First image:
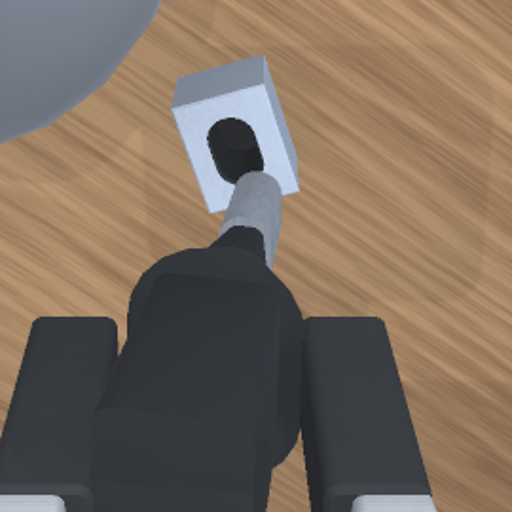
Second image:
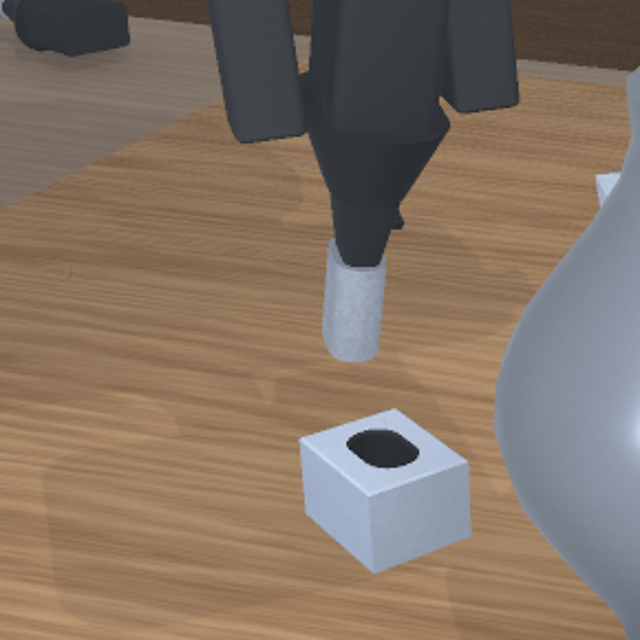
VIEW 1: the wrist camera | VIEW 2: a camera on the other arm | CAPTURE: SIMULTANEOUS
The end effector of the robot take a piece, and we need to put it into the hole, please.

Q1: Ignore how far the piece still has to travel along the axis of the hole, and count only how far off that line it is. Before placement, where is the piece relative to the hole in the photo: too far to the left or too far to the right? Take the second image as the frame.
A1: It's too far to the left.
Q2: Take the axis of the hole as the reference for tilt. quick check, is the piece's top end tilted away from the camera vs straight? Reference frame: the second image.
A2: no
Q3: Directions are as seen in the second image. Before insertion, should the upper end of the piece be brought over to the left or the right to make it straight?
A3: left
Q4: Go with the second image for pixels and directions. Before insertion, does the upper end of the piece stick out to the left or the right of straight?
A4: right
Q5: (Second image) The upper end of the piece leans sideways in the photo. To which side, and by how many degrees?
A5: Right, 8°
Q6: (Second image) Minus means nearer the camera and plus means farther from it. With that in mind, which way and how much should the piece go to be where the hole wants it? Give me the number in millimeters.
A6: +1.9 mm
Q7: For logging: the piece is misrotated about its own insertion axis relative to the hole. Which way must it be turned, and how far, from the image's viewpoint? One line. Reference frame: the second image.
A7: counterclockwise 18 degrees
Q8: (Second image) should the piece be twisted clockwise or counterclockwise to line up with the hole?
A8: counterclockwise
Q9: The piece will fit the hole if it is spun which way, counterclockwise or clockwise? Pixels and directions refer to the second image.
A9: counterclockwise
